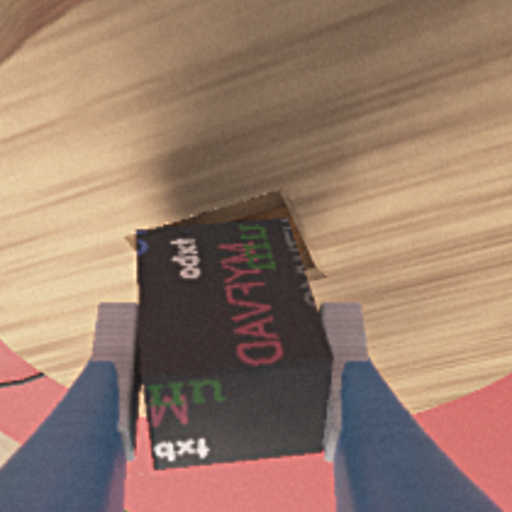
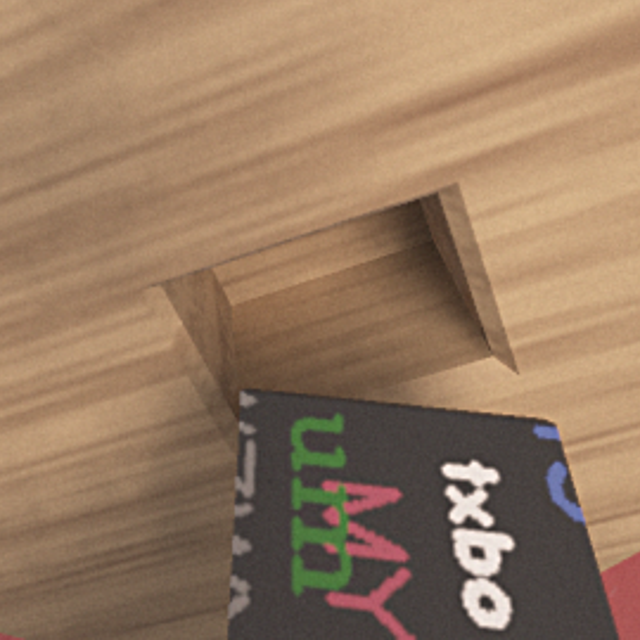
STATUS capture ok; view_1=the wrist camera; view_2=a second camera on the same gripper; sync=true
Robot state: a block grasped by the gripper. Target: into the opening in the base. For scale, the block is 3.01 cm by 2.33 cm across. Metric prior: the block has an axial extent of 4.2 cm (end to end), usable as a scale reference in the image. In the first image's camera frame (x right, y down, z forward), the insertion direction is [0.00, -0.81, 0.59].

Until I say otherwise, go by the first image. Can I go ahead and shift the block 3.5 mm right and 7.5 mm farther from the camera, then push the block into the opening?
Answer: Not yet. Tilt the block's tail end 6.7 degrees left and 13.3 degrees farther from the camera, pivoting on its leading end. Twist it 22.5 degrees counterclockwise, as seen from its tail end. Then make that move, and guide it straight in.

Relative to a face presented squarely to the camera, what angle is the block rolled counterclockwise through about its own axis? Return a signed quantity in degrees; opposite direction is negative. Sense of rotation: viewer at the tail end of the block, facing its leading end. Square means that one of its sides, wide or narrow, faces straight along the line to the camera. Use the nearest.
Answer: -6.3
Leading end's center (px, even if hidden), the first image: [213, 268]
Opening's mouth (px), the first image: [229, 257]
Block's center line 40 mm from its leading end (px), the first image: [237, 411]
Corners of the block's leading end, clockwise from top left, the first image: [139, 230], [282, 219], [279, 303], [149, 314]
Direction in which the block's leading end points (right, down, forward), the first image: [-0.12, -0.65, 0.75]
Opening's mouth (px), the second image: [334, 334]
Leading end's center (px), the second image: [377, 452]
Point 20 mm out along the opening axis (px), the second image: [376, 497]
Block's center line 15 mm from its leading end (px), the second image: [392, 619]
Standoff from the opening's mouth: 9.7 mm
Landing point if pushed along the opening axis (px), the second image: [357, 380]
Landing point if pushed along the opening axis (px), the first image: [213, 234]

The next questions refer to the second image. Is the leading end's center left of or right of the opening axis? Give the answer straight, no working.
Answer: Right

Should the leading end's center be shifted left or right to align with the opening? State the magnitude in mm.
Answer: Left, 1.2 mm
